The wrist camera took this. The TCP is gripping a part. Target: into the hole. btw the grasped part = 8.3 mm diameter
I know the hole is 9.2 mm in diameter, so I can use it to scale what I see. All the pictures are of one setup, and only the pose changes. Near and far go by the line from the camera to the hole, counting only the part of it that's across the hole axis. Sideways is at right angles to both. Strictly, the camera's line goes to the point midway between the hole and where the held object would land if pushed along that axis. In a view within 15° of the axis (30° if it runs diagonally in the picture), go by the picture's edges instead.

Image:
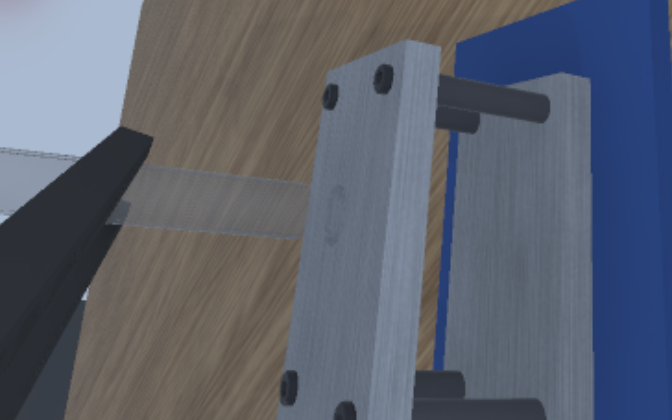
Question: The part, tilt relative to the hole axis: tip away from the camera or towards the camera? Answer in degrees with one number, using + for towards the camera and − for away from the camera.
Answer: 0

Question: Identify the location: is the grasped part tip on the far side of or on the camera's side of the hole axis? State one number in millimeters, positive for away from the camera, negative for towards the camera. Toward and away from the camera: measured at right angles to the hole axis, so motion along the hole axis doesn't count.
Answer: 0.0
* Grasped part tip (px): (301, 211)
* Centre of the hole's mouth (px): (334, 214)
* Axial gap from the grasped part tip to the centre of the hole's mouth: 5.7 mm

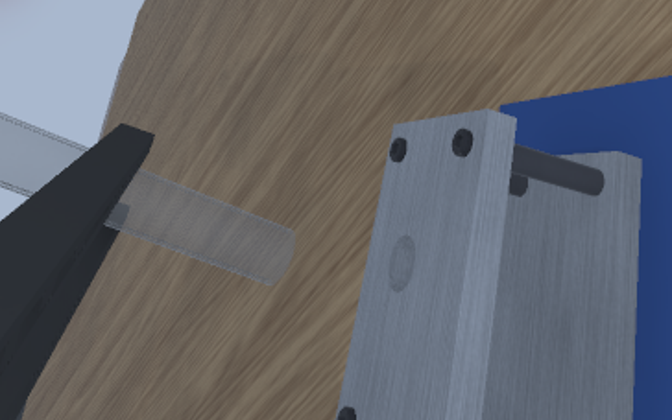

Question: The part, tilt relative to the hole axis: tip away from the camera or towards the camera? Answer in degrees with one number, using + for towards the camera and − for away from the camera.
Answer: -4

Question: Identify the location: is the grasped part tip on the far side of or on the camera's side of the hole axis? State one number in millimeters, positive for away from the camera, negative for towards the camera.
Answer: -3.2
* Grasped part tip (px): (280, 256)
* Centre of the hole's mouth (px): (401, 263)
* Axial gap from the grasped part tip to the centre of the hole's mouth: 23.6 mm

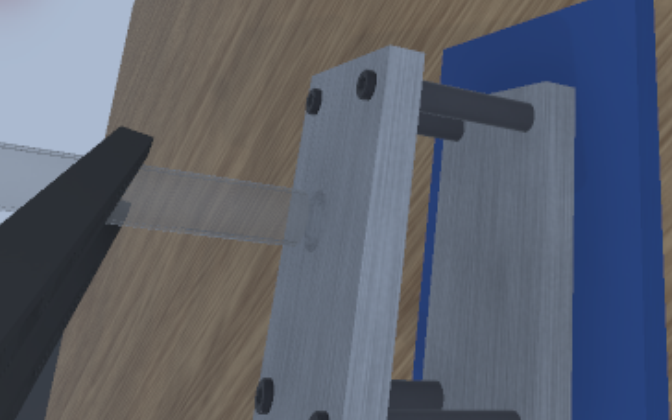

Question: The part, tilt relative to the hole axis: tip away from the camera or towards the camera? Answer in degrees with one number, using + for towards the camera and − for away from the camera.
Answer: -1

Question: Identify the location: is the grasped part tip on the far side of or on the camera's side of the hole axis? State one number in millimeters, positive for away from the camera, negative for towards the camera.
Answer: 0.0
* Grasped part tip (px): (298, 218)
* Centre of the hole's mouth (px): (314, 220)
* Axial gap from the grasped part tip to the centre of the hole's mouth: 2.8 mm

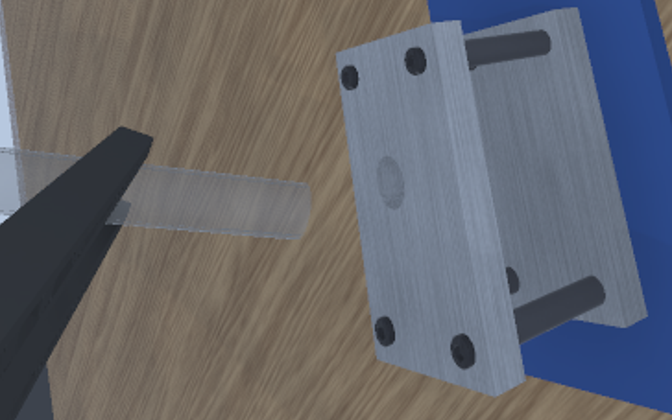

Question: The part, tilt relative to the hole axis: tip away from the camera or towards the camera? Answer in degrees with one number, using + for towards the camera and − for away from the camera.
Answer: 5

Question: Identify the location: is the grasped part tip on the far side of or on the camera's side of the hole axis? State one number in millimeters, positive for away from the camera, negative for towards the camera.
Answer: -4.1
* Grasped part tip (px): (301, 211)
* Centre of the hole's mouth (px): (390, 182)
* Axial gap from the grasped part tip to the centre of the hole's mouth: 19.6 mm

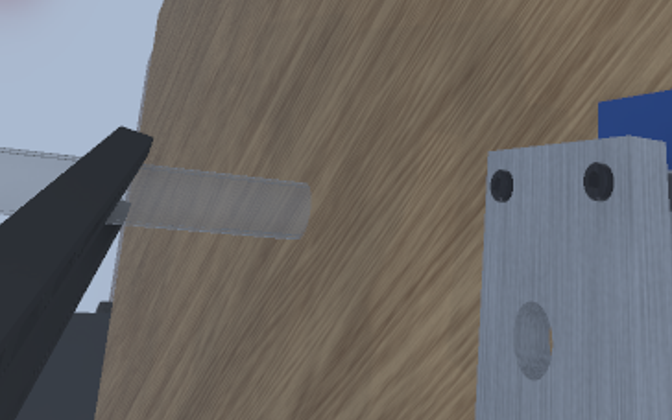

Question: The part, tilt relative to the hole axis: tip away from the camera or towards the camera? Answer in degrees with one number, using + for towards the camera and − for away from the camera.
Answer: 0

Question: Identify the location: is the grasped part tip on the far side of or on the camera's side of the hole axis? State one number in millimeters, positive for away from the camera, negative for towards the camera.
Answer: 26.6
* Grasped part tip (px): (301, 211)
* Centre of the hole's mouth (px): (532, 339)
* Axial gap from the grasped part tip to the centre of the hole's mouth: 26.0 mm

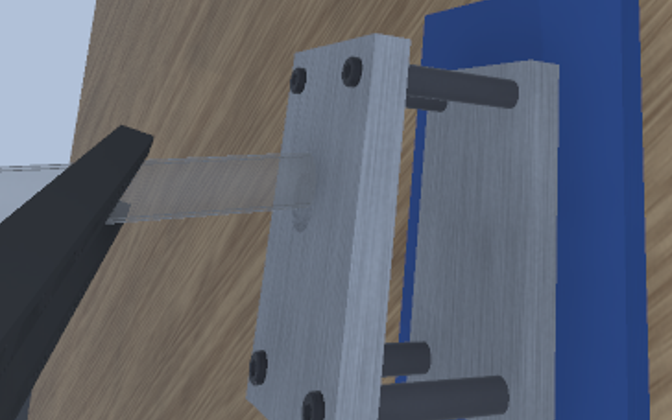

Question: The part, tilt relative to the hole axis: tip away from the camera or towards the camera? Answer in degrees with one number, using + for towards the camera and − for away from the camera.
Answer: 5

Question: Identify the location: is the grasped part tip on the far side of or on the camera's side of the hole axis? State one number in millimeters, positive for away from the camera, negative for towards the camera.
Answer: -3.1
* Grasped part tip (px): (308, 179)
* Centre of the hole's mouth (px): (302, 201)
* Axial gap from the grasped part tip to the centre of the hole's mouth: 0.7 mm

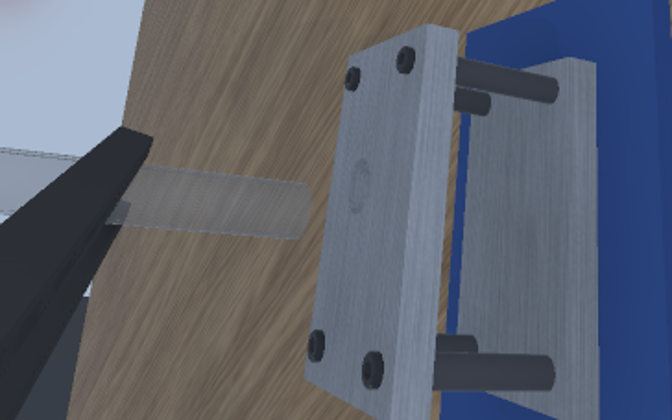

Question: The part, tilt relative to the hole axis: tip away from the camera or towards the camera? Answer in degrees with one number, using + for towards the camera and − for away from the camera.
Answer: 0

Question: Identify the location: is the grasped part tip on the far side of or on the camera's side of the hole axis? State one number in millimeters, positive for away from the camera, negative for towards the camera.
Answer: -5.9
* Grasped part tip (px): (301, 211)
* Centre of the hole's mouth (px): (358, 186)
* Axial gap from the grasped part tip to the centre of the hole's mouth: 11.7 mm

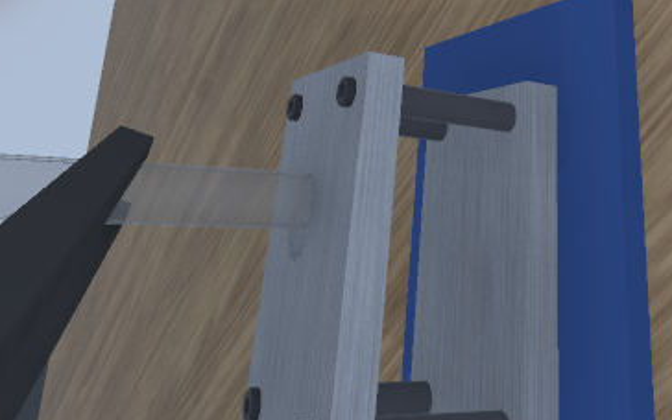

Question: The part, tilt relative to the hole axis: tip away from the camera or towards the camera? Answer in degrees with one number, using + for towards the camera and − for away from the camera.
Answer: 7

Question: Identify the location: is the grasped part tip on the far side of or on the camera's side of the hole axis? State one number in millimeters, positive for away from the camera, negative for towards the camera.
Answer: -4.6
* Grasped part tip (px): (306, 200)
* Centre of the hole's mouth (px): (298, 228)
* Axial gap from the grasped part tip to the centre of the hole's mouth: 0.9 mm
